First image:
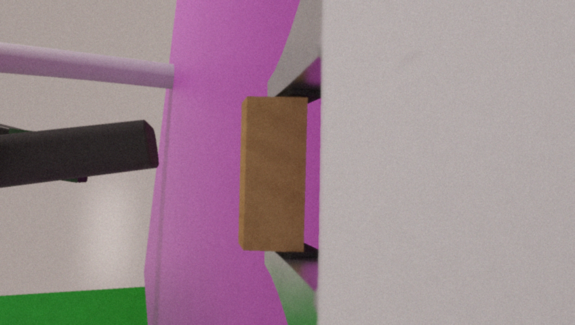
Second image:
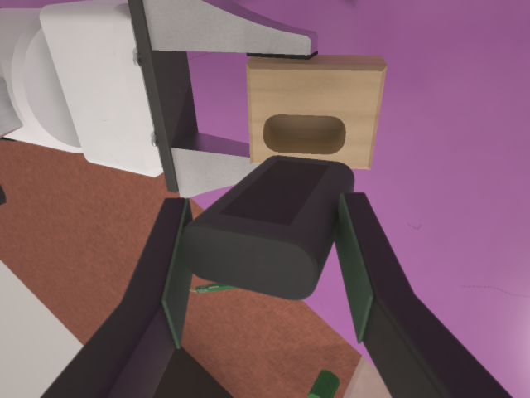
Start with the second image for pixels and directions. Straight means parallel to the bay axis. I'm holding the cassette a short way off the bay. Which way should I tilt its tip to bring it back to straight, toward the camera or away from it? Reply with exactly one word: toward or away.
toward
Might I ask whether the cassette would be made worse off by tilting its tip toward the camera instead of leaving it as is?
No
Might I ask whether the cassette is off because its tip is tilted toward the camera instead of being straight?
No
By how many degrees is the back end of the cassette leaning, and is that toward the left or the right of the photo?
13.2°, toward the left.
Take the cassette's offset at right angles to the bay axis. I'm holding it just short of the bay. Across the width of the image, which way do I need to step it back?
To the left.
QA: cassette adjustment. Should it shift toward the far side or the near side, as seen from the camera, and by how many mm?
Near side, 2 mm
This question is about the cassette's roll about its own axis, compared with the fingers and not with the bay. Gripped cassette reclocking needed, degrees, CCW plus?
+1.5°
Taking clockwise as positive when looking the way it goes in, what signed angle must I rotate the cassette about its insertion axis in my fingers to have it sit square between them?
-1.5°
